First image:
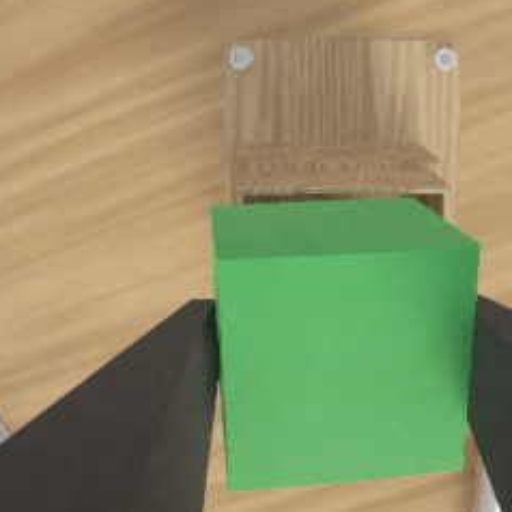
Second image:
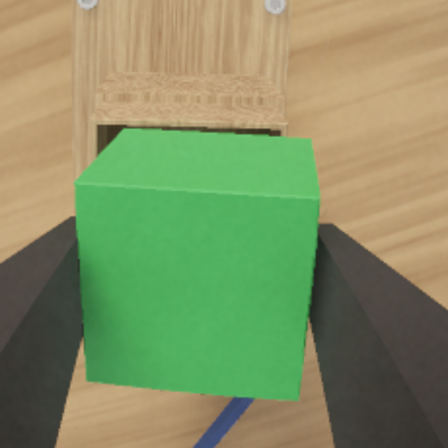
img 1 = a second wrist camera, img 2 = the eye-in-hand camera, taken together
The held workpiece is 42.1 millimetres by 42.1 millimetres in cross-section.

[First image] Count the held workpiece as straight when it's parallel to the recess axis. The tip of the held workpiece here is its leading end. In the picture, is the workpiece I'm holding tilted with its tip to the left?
Yes
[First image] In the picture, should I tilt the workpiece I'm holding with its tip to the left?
No
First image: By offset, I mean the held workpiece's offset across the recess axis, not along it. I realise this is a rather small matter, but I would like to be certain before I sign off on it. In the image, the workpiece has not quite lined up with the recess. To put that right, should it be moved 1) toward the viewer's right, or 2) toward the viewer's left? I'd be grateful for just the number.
1
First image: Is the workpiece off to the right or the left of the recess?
It's off to the left.
